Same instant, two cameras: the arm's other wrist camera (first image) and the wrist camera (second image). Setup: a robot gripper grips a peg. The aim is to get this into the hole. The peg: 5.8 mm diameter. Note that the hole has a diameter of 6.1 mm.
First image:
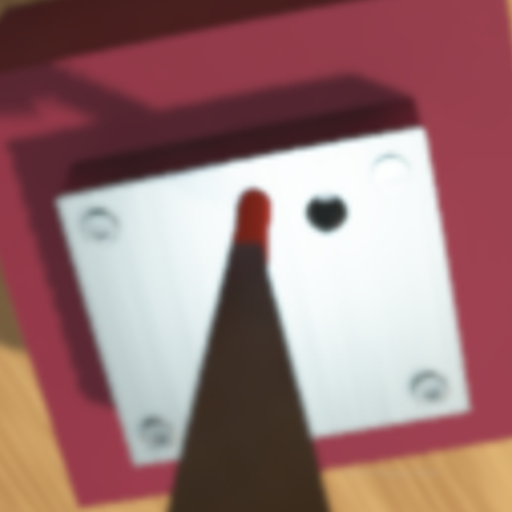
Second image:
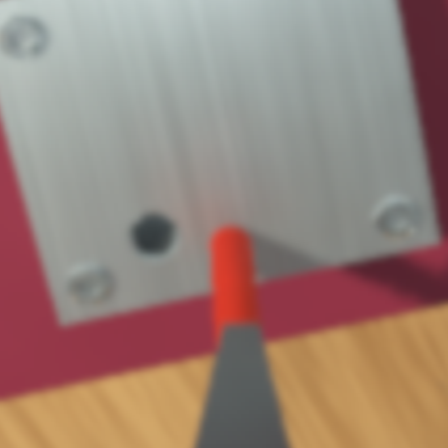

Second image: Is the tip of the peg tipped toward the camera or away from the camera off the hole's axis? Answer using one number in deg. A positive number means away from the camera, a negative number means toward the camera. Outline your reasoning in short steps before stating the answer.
If it were straight, the peg would be seen about 21° from end-on
It's seen about 25° from end-on
Its tail end leans 25 - 21 = 4° away from the camera, so its tip points toward the camera
Answer: -4

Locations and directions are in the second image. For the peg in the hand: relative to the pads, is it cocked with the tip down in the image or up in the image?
up

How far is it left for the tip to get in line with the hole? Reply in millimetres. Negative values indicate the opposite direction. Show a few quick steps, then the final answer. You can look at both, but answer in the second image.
Tip at (230, 244), hole at (154, 236)
Gap along the axis ≈ 0.4 mm
Pushed straight in, it lands at (230, 243)
Its miss has a component of 76.2 px right
Scale that way ≈ 7.19 px/mm
Offset = 76.2 / 7.19 = 10.6 mm
Answer: 10.6

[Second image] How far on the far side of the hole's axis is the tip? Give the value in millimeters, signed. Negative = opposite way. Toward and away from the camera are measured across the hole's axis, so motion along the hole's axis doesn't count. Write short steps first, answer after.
The second image: tip at (230, 244), hole at (154, 236)
The first image: tip at (254, 204), hole at (326, 212)
Let g be the gap along the axis, d the offset away from the second image's camera, and s the offset to the right in the second image
s ≈ 10.6 mm
In the second image it looks 0.9 mm out along the axis: 0.35 g + 0.93 d - 0.07 s = 0.9
In the first image it looks -1.5 mm out along the axis: 0.39 g - 0.92 d - 0.02 s = -1.5
Solving: g = 0.5 mm, d = 1.6 mm
Answer: 1.6

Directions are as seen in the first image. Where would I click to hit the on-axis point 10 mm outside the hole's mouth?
(327, 240)

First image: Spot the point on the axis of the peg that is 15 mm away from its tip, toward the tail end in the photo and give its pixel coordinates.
(251, 239)

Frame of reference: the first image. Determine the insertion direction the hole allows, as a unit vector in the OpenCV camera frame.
[0.04, -0.44, 0.90]

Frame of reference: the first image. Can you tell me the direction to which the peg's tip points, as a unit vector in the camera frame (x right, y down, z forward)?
[0.04, -0.37, 0.93]

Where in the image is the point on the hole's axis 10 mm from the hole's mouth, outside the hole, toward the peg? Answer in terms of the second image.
(153, 263)

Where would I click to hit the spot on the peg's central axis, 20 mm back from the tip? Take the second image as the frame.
(236, 311)

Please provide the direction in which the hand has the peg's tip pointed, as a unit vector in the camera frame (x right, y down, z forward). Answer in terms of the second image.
[-0.04, -0.50, 0.86]

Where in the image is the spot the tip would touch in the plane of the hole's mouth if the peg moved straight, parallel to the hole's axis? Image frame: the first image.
(254, 203)

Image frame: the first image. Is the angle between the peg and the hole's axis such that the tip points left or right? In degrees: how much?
0 degrees
